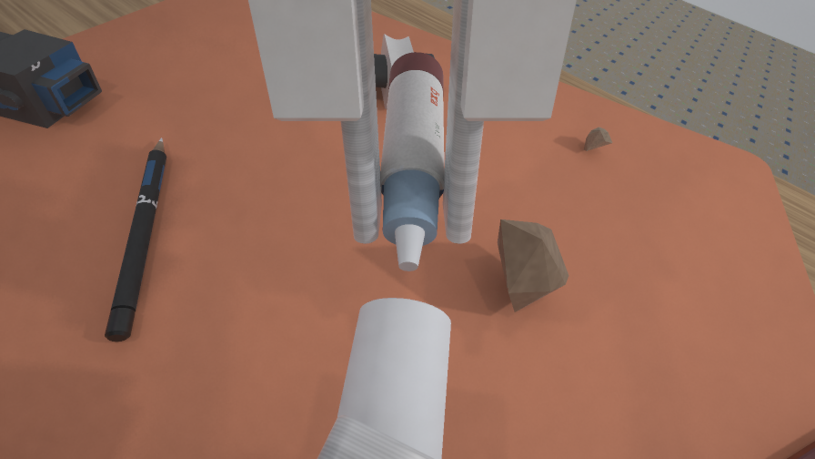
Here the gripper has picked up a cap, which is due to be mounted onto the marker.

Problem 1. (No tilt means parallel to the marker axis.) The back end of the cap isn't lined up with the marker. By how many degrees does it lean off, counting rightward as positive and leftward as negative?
-5°
